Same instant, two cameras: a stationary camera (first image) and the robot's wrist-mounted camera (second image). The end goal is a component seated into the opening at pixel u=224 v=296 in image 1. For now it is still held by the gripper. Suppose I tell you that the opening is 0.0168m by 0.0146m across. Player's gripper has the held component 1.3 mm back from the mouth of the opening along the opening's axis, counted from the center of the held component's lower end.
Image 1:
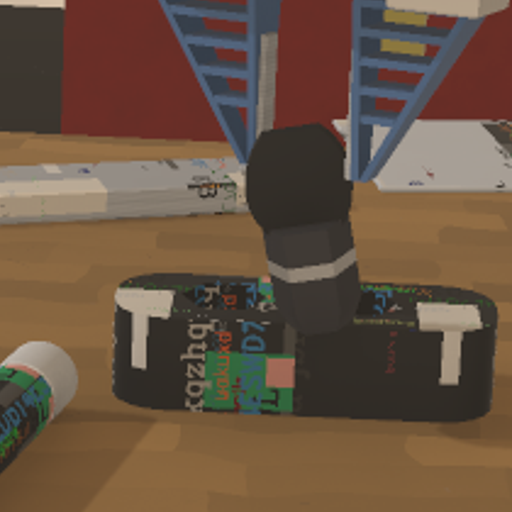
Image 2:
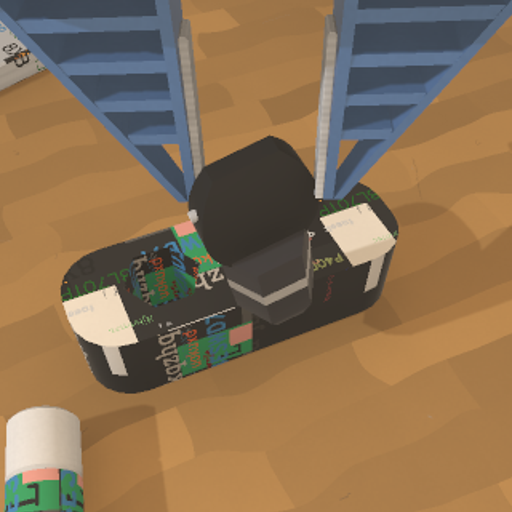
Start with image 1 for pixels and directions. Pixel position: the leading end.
(322, 323)
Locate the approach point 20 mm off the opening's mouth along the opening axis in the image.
(229, 197)
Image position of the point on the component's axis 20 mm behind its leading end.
(305, 222)
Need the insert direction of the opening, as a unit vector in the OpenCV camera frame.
[-0.06, 0.98, 0.21]
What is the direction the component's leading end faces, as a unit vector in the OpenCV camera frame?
[0.15, 0.96, 0.24]
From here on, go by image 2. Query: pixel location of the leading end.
(279, 299)
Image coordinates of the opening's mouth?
(162, 275)
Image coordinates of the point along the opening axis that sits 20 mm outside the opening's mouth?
(147, 202)
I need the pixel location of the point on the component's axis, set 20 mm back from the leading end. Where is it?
(262, 237)
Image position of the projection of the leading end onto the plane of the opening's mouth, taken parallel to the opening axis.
(279, 303)
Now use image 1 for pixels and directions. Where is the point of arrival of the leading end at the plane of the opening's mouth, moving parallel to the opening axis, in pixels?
(322, 330)
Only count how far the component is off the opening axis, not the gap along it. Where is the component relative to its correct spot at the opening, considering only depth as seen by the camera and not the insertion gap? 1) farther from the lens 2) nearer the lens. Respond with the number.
2
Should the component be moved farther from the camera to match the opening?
Yes
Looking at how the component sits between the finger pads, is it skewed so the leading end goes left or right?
right
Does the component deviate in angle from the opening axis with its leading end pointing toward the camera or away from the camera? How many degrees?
away, 1°
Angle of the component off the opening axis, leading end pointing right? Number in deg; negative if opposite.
+12
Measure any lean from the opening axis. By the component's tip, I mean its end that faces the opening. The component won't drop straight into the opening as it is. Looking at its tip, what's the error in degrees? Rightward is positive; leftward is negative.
+12°
